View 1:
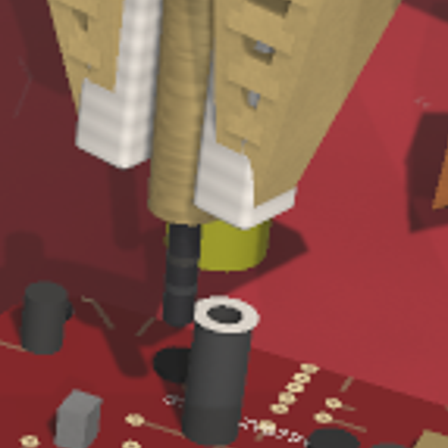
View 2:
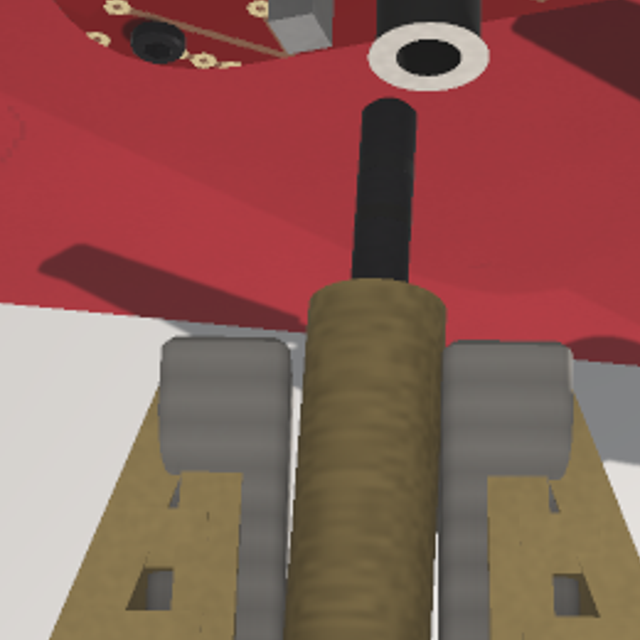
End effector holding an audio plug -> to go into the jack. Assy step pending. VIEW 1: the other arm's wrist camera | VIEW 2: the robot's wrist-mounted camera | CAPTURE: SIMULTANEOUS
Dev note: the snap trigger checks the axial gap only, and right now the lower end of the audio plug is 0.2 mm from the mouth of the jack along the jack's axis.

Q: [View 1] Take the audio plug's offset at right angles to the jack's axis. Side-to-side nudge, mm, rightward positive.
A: 5 mm

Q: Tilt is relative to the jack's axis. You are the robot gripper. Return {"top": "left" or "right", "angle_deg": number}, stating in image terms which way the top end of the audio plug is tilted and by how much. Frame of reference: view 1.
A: {"top": "left", "angle_deg": 2}

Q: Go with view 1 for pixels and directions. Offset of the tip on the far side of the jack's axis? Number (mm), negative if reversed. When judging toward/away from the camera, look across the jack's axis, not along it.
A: -3

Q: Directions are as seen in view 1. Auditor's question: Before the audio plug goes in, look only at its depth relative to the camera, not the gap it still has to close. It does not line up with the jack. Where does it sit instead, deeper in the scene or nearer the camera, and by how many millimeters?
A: Nearer the camera, 3 mm

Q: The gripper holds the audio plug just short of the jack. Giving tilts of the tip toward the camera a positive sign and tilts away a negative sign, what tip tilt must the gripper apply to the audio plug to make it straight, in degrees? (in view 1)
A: -2°

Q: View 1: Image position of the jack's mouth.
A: [225, 315]

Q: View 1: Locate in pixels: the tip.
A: [177, 321]

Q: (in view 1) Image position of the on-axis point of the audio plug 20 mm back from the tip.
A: [191, 155]

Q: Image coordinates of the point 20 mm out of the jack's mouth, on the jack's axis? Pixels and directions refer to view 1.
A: [246, 153]

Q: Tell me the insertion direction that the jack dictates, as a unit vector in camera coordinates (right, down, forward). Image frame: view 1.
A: [-0.10, 0.90, 0.43]

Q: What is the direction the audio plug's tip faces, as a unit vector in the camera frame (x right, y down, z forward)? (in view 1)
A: [-0.07, 0.91, 0.40]

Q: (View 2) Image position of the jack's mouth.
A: [428, 57]

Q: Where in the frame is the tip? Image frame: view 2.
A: [390, 107]

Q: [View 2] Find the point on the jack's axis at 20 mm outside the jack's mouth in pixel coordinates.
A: [428, 363]

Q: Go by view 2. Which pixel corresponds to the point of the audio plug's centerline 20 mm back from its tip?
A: [371, 401]

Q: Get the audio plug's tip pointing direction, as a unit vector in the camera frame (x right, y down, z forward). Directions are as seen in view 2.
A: [0.06, -0.94, 0.34]

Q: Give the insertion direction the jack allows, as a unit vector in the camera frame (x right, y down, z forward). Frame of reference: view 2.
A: [0.02, -0.94, 0.34]

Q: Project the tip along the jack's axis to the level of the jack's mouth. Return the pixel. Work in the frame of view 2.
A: [390, 105]

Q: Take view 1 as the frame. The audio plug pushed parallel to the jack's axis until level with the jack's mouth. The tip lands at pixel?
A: [177, 323]

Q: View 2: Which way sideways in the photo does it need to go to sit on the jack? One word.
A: right

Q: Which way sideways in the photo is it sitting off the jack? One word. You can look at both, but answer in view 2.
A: left
